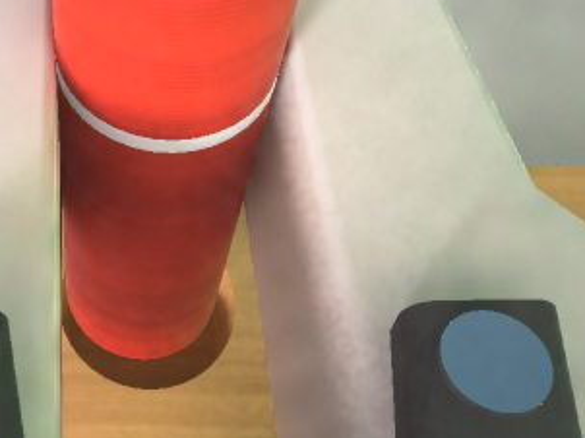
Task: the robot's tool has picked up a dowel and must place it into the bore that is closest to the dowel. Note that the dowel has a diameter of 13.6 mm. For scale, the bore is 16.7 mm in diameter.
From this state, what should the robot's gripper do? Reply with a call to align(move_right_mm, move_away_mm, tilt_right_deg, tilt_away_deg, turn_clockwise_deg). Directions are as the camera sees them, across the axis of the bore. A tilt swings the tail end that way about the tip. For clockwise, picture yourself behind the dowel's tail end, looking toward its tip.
align(0.7, 0.4, 0, 0, 0)
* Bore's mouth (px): [146, 301]
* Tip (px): [140, 285]
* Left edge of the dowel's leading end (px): [67, 274]
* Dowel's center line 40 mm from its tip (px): [169, 22]
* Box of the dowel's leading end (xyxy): [66, 217, 215, 358]
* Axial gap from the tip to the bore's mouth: 4.7 mm
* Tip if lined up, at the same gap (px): [149, 281]
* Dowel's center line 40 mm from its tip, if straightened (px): [169, 22]
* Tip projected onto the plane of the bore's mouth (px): [138, 304]
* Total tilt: 0 degrees
